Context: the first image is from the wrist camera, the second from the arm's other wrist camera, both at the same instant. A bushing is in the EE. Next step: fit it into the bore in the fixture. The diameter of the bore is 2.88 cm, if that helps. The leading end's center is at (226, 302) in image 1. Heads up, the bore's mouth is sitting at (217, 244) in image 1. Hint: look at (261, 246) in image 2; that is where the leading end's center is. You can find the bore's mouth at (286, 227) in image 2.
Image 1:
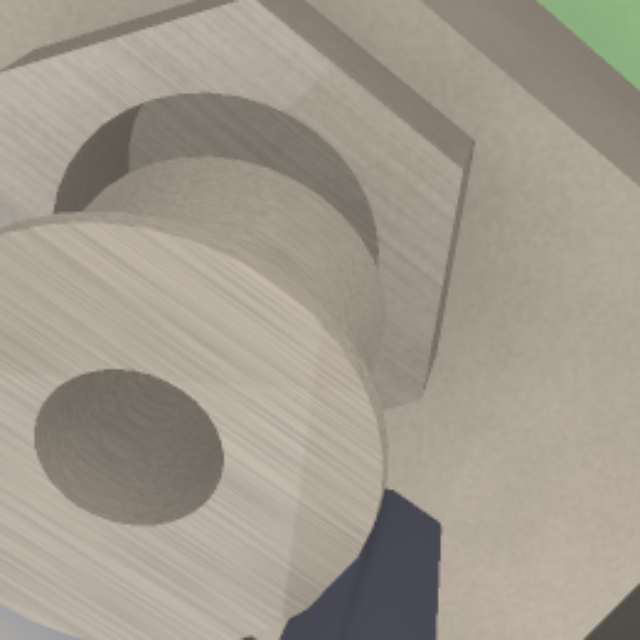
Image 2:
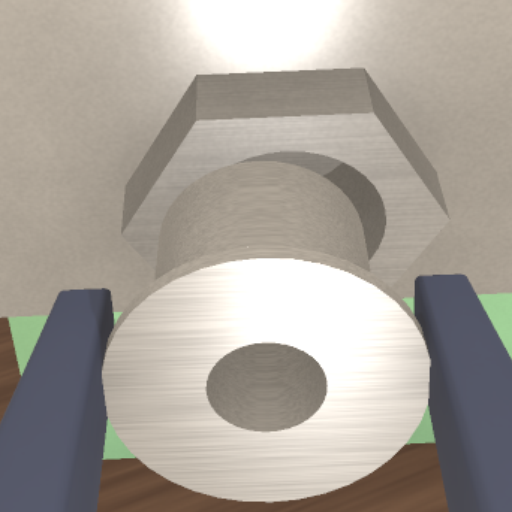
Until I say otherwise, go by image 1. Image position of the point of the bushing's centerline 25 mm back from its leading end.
(130, 448)
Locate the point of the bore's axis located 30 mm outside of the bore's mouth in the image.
(119, 373)
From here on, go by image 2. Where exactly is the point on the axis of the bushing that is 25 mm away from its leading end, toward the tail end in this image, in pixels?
(266, 387)
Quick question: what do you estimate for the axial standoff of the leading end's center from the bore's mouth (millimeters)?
5.0 mm
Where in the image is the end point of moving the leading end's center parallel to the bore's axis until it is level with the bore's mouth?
(259, 219)
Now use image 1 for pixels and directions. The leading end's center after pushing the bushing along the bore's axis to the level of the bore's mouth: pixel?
(239, 283)
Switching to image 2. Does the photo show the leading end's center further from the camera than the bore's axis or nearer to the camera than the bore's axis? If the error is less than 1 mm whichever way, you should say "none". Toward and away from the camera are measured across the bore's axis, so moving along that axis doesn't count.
nearer
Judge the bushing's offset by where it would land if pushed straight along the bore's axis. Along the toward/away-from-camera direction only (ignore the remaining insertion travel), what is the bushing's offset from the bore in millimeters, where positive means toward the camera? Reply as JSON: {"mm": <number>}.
{"mm": 1.9}
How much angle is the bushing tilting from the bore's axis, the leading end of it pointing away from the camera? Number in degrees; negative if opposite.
6.9
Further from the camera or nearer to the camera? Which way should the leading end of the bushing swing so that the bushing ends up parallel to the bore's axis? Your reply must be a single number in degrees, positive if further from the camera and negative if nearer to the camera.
-6.9
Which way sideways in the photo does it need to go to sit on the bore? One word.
right
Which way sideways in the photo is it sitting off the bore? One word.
left
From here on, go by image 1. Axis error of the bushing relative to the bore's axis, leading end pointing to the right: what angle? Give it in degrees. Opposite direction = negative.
3.8
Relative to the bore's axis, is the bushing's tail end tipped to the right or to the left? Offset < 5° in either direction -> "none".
none
